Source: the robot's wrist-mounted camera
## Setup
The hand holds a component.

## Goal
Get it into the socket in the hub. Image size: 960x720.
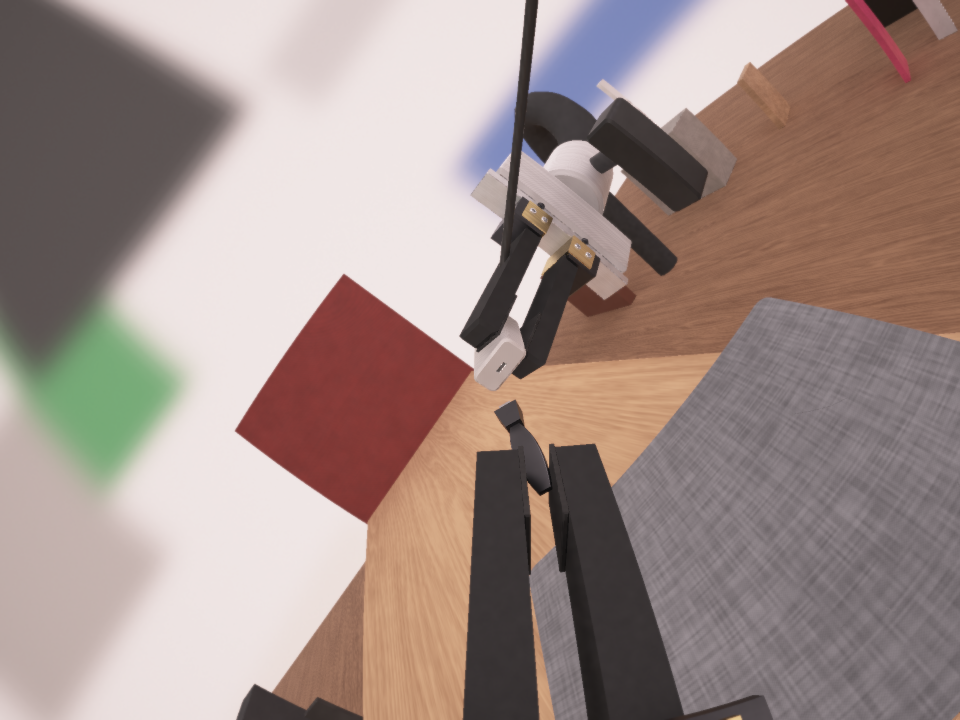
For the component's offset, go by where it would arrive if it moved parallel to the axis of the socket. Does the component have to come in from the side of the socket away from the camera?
Yes

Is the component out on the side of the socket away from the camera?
Yes

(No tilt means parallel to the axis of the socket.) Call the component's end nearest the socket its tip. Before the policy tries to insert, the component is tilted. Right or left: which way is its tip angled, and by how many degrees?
Left, 7 degrees

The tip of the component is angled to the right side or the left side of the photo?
It is angled to the left side.

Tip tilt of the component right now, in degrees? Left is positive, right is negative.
+7°

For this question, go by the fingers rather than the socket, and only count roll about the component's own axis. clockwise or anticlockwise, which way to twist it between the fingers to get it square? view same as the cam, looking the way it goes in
clockwise

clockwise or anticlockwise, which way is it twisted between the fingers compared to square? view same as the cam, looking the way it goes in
anticlockwise

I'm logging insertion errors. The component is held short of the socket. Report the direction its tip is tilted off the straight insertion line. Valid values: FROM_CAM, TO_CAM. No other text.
FROM_CAM

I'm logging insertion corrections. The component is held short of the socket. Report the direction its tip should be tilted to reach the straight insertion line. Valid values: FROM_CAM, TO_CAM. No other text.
TO_CAM

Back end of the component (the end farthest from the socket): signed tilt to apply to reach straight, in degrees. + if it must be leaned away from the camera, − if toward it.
8°

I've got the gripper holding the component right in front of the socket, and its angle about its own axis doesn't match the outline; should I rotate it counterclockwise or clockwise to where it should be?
Rotate it 26° counterclockwise.

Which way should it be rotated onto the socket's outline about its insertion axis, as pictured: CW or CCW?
CCW

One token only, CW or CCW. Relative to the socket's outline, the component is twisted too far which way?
CW
